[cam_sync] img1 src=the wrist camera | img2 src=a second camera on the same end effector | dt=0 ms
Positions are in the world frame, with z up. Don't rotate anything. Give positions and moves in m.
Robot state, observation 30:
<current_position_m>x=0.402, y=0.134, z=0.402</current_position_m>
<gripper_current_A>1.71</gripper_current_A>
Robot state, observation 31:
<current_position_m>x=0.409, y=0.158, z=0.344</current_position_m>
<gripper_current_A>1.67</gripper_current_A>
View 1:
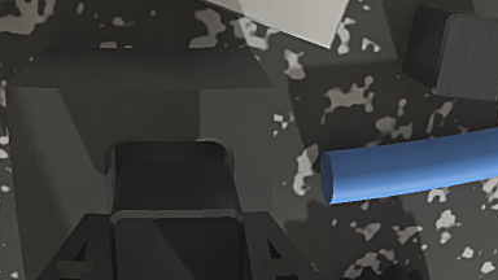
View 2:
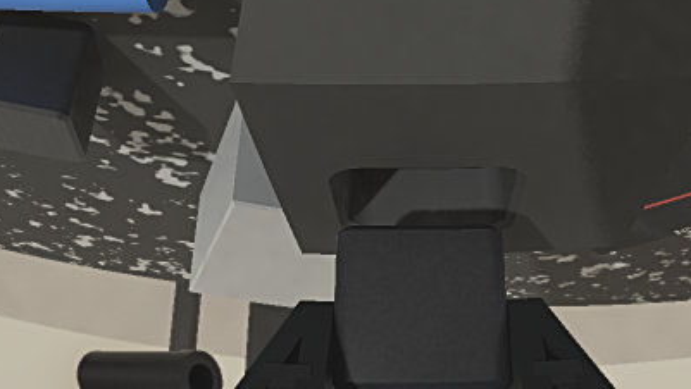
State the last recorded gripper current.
1.67 A
